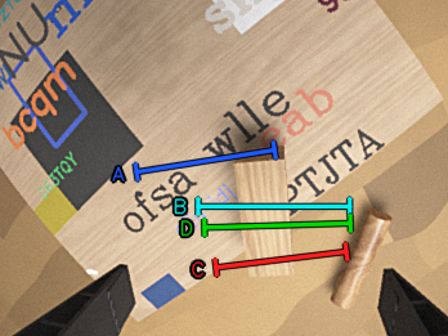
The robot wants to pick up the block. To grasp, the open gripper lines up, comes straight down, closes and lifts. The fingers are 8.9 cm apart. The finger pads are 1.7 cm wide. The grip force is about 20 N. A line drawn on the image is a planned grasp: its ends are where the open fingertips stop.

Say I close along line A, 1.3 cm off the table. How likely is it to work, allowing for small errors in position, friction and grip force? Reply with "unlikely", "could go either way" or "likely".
unlikely
